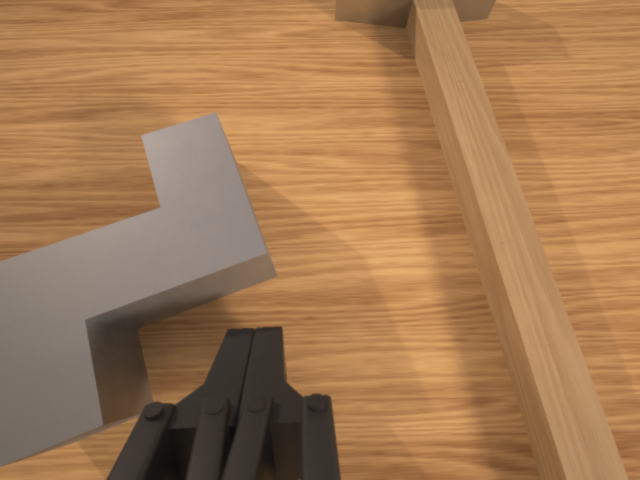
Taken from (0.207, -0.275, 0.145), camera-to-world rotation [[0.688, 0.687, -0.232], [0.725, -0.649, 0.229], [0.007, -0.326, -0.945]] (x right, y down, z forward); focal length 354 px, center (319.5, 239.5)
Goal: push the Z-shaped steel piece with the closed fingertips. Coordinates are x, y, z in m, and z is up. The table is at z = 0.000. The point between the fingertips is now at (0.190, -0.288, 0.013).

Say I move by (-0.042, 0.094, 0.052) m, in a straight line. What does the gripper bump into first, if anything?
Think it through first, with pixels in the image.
Path of the gripper's tip: (258, 353) to (378, 20)
Height above the table: 0.013 m to 0.065 m
After 0.027 m, a finger hits the Z-shaped steel piece at (253, 257).
Answer: The Z-shaped steel piece

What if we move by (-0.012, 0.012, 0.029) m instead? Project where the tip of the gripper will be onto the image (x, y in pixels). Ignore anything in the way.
(248, 289)
